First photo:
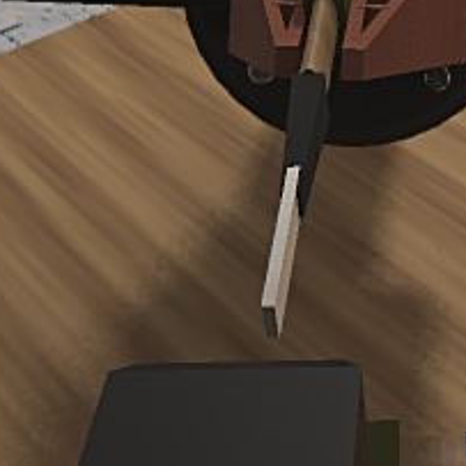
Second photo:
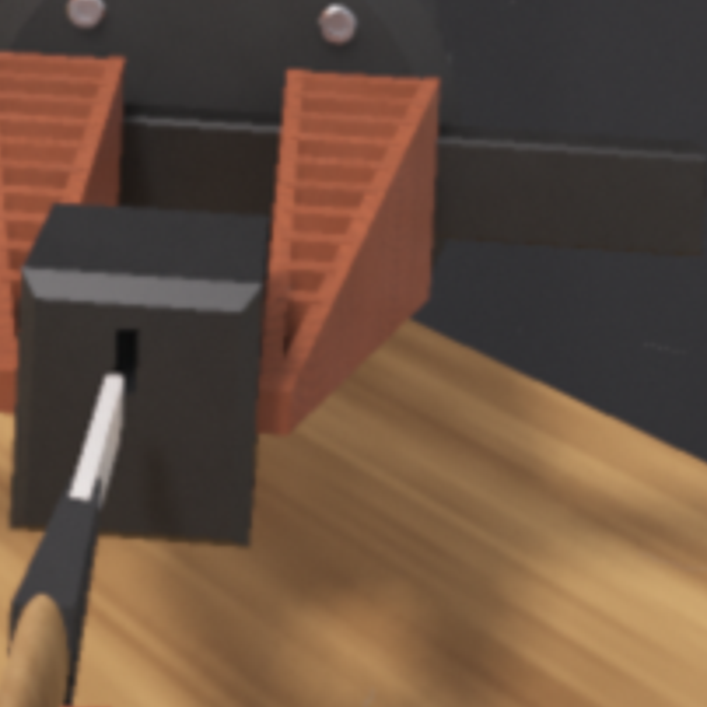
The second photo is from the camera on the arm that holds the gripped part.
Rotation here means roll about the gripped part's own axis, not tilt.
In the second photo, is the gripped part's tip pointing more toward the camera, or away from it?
Away
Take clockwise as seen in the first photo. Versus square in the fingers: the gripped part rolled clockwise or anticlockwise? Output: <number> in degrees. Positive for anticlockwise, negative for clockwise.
4
